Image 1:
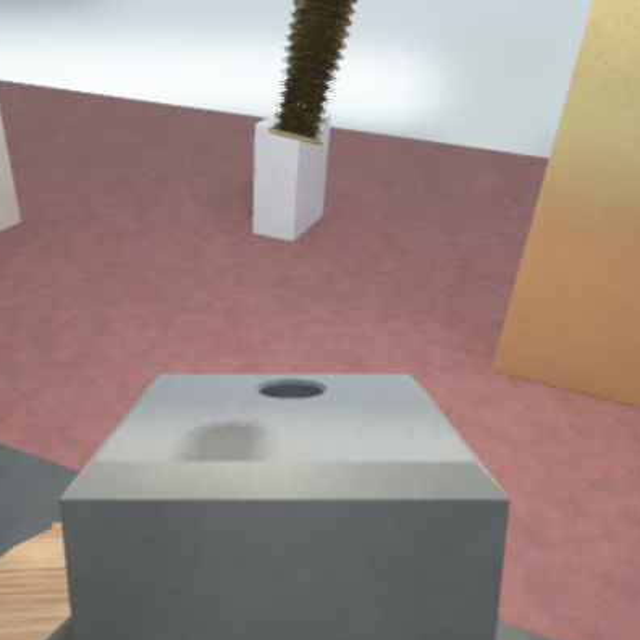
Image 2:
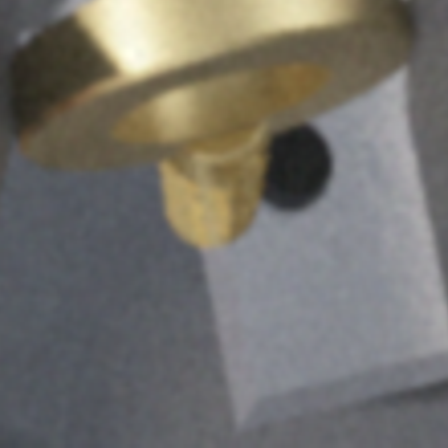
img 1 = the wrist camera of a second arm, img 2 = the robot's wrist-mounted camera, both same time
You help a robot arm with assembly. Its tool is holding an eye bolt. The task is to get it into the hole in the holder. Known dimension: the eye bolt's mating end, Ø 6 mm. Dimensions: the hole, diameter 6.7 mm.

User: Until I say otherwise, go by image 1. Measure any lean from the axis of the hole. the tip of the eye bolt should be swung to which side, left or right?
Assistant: right

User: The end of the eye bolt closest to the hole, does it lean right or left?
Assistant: It leans left.

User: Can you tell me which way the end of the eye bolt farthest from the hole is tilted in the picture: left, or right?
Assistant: Right

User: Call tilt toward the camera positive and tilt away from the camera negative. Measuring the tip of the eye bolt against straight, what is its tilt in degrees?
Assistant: -7.6°

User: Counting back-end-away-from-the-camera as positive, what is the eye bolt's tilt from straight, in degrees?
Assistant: -7.6 degrees

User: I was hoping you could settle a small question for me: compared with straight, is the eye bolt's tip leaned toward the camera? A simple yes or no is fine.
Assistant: No

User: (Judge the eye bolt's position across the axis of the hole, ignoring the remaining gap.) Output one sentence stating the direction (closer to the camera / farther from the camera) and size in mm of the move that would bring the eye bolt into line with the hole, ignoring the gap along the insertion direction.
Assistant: Move it 4.0 mm closer to the camera.

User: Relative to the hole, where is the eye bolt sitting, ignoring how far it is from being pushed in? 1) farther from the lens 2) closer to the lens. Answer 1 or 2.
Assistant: 1
